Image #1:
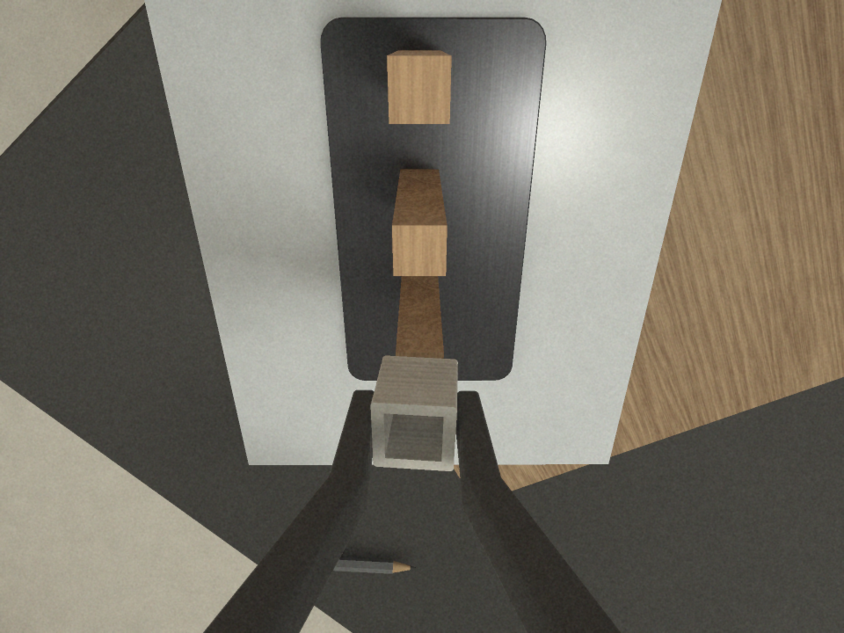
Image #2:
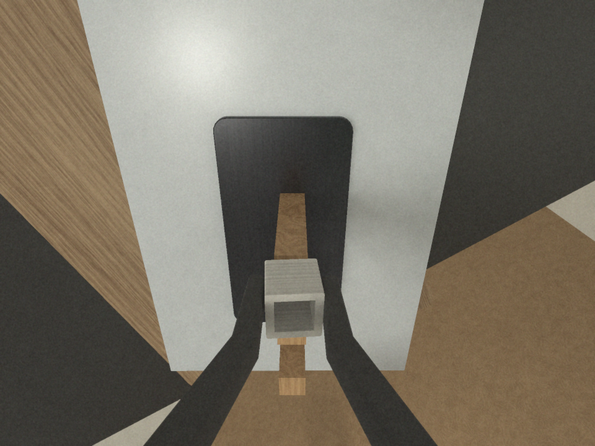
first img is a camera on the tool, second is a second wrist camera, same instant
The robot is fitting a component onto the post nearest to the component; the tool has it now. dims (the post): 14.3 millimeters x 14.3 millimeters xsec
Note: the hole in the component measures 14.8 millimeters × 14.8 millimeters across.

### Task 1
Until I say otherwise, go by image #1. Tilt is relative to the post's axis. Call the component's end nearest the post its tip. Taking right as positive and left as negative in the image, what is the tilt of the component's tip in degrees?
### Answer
4°

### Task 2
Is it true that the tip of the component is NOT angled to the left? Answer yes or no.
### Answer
yes

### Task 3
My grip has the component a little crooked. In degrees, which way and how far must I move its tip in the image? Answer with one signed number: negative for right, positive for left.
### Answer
4°
